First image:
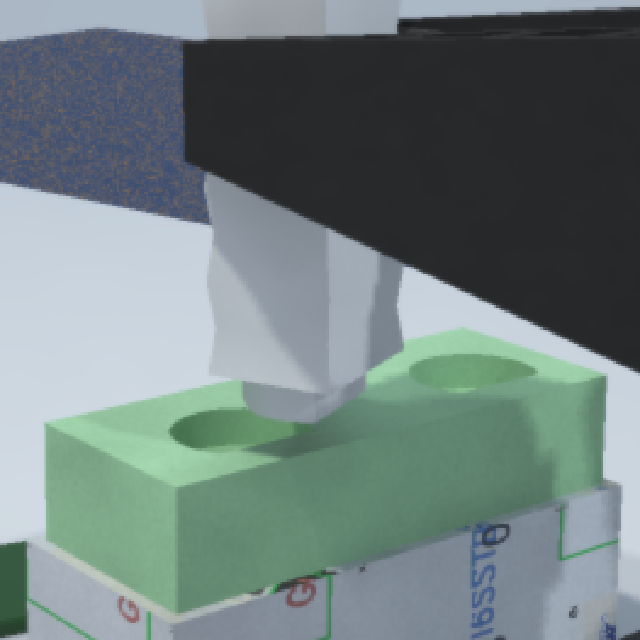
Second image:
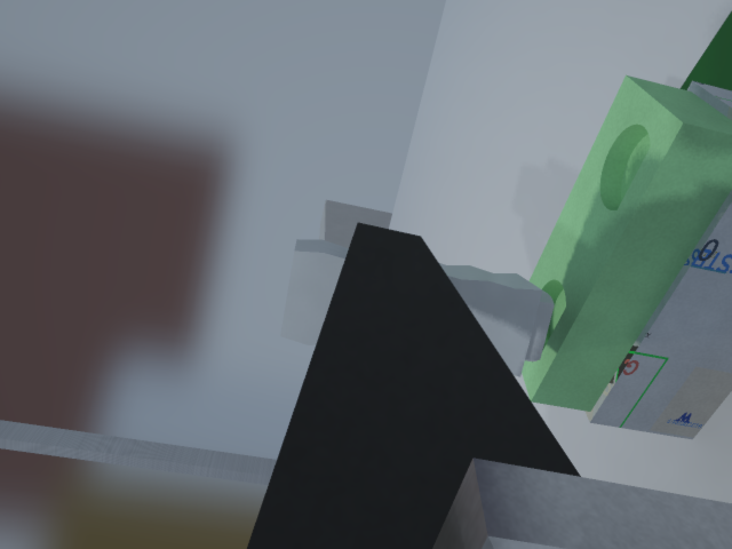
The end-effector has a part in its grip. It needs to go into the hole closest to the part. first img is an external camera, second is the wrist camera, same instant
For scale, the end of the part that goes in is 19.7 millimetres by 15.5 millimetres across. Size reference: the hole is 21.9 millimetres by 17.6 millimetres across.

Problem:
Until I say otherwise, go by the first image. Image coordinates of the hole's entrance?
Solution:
(241, 430)
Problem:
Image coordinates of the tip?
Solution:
(308, 401)
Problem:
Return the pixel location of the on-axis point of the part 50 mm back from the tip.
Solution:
(304, 71)
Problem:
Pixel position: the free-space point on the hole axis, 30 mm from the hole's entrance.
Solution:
(241, 240)
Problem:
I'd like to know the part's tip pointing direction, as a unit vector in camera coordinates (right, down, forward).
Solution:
[0.01, 0.98, 0.22]
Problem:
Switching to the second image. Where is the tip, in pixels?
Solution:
(540, 326)
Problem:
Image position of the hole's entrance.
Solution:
(547, 315)
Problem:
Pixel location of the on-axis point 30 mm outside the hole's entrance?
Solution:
(451, 297)
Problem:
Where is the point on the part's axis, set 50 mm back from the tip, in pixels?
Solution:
(362, 297)
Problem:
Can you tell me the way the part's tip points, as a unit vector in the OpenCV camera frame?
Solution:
[0.98, 0.16, 0.13]
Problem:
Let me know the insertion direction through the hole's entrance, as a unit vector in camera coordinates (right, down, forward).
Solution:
[0.97, 0.18, 0.14]
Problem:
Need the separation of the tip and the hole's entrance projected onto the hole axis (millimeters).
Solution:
7.0 mm
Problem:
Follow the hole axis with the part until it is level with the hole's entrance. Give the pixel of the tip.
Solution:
(563, 331)
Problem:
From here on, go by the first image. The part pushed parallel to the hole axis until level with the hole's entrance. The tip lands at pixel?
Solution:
(308, 445)
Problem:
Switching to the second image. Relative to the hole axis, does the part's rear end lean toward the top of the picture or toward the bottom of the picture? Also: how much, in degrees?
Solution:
Down, 1°
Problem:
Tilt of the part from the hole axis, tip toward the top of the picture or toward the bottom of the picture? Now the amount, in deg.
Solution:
Up, 1°
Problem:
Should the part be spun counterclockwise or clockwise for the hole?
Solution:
Clockwise
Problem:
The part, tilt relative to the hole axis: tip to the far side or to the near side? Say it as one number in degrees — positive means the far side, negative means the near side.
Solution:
-1
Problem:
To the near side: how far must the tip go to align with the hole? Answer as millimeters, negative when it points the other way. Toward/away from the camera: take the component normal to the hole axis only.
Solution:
-11.7
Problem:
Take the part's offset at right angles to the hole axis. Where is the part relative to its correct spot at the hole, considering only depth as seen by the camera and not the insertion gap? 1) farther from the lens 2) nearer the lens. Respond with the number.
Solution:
2
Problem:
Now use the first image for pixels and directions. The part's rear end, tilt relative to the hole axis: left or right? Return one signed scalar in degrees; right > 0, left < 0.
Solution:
-1
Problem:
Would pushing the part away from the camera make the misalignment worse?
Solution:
No
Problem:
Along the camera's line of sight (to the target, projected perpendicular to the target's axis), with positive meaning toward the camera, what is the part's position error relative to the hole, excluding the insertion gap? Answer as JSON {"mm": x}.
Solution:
{"mm": 6.7}
